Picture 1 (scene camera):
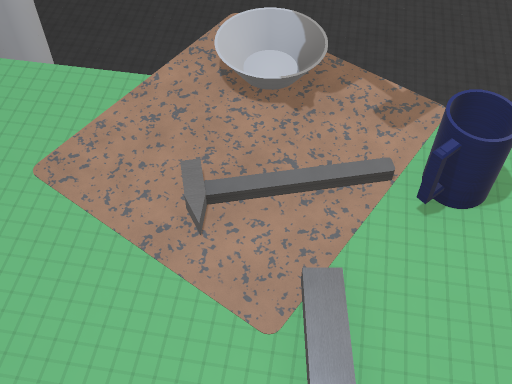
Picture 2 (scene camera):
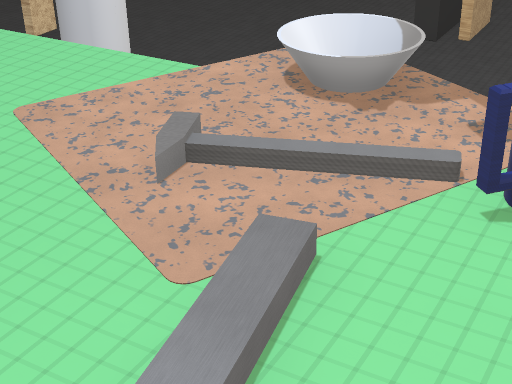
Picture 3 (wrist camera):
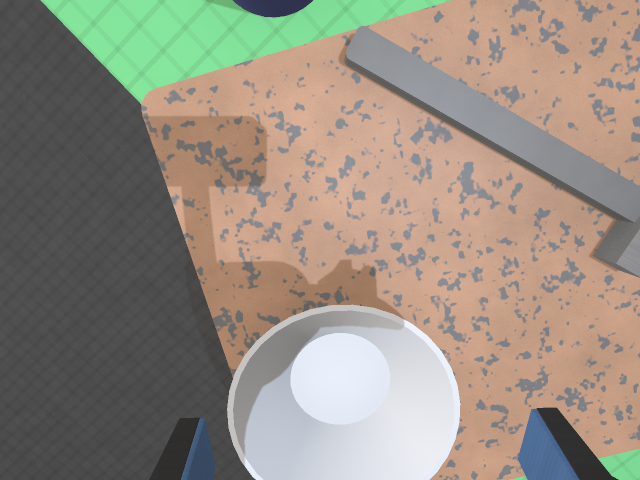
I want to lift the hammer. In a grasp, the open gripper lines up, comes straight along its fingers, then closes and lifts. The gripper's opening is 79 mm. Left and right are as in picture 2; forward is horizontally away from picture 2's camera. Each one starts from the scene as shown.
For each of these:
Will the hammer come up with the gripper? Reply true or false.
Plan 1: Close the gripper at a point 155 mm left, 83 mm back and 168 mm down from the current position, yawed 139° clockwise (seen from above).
false
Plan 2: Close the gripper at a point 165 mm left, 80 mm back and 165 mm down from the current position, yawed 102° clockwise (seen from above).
true
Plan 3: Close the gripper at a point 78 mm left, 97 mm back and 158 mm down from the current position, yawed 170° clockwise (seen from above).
false
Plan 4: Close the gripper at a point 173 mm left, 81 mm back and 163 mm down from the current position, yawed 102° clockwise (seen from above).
true
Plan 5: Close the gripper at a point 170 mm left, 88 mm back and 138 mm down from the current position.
false
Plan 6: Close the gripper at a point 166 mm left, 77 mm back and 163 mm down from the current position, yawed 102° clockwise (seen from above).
true
